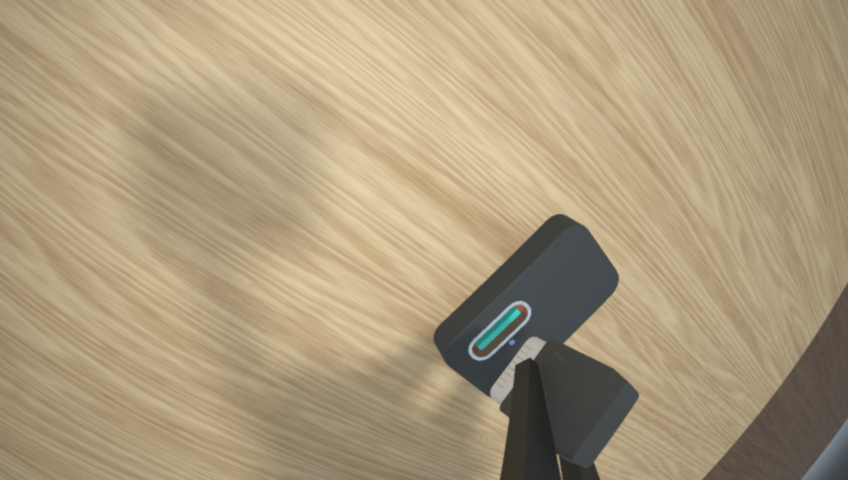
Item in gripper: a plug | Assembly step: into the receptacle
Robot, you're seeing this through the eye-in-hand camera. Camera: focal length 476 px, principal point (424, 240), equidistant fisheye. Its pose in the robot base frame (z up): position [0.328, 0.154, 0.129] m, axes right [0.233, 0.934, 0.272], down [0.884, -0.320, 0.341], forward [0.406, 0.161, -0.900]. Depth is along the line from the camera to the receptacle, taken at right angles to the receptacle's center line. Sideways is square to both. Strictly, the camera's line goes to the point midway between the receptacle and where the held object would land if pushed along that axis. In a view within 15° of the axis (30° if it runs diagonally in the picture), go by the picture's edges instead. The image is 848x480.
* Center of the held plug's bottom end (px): (516, 369)
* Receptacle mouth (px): (500, 331)
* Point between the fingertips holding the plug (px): (542, 375)
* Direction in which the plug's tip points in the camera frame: [-0.43, -0.16, 0.89]
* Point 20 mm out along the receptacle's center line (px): (527, 365)
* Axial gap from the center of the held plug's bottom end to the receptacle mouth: 19.4 mm
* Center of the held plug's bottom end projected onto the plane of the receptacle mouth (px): (490, 335)
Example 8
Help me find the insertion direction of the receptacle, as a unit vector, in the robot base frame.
[0.00, 0.00, -1.00]
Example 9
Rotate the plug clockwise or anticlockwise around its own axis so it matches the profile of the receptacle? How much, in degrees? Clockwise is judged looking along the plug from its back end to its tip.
Clockwise, 1°
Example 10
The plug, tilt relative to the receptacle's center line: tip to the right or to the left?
Left
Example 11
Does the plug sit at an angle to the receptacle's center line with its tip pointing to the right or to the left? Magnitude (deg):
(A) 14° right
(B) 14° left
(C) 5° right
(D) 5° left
B
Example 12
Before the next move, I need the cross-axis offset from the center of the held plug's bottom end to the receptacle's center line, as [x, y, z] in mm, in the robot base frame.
[0.0, 3.5, 0.0]
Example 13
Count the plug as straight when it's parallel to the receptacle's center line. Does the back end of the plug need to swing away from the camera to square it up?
Yes
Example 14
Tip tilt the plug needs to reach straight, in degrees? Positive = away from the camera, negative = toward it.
-2°
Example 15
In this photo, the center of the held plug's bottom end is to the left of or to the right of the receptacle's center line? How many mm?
Left, 3.2 mm
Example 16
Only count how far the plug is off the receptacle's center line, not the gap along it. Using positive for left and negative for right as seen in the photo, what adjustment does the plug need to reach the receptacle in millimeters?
-3.2 mm
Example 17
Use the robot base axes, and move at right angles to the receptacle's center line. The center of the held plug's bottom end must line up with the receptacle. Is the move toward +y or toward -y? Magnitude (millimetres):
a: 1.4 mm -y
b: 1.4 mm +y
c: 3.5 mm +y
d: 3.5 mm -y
c
